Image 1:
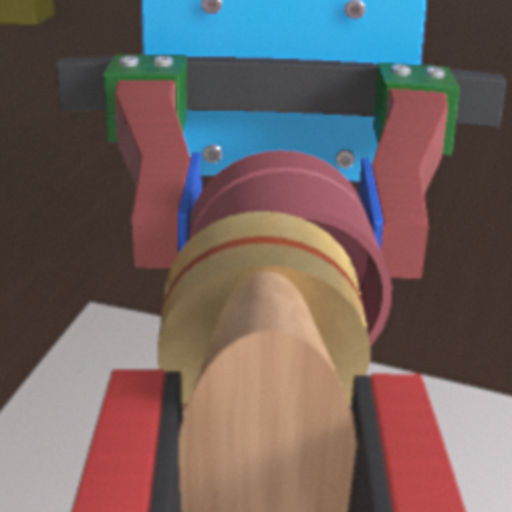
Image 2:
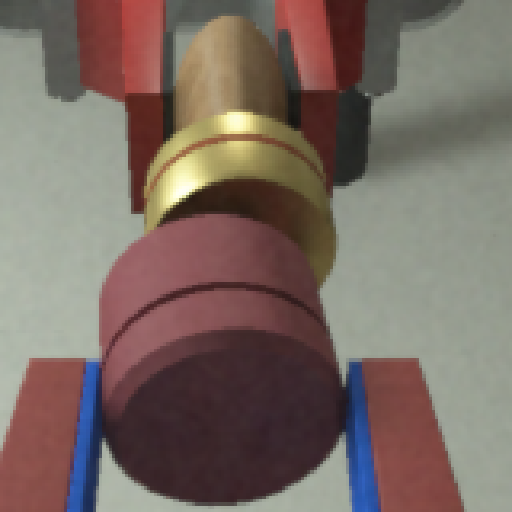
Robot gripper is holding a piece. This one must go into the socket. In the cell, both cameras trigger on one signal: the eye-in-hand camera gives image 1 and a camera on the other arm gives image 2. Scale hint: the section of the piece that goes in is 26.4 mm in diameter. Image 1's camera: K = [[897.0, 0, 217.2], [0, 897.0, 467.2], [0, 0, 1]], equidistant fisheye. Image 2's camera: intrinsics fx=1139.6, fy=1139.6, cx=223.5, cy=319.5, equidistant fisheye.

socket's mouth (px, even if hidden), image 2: (209, 306)
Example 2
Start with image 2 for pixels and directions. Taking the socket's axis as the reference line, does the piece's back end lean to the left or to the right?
right
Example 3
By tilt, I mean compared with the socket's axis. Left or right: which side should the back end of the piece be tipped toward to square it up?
Left
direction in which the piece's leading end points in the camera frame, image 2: [0.04, 0.64, -0.77]
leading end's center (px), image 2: (241, 256)
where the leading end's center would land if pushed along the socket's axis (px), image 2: (245, 277)
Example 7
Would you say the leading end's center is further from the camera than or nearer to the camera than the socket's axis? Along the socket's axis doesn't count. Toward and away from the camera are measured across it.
nearer
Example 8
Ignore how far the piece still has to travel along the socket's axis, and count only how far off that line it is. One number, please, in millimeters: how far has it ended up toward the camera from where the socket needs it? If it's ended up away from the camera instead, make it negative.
+3.7 mm
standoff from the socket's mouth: 4.9 mm
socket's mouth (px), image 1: (292, 301)
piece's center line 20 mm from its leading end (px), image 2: (234, 177)
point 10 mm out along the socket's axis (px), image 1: (300, 339)
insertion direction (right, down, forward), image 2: [0.10, 0.63, -0.77]
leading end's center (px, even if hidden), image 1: (262, 293)
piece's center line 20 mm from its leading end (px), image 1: (264, 379)
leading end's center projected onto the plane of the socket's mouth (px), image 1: (259, 276)
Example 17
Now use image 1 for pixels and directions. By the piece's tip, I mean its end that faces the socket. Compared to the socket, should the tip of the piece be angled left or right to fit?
Left.
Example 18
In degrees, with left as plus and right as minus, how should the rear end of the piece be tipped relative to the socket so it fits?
-3.8°
